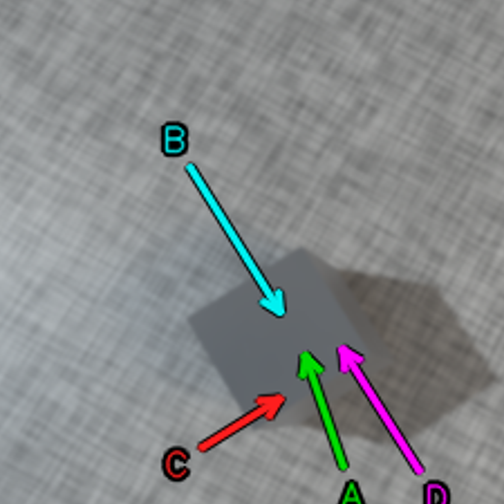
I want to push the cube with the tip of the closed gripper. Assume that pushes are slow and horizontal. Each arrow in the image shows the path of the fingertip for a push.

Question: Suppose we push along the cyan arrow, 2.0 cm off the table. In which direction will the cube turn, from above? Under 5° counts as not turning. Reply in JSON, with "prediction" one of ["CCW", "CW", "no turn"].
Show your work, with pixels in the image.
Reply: The push goes from (190, 166) to (280, 312).
In the image, it goes mostly down.
The center of mass is at (299, 341). Projected to the push's height, it's at (294, 340).
The push's line passes through the center of mass.
Pushing down, through the center of mass, slides it with almost no turn.
Answer: {"prediction": "no turn"}
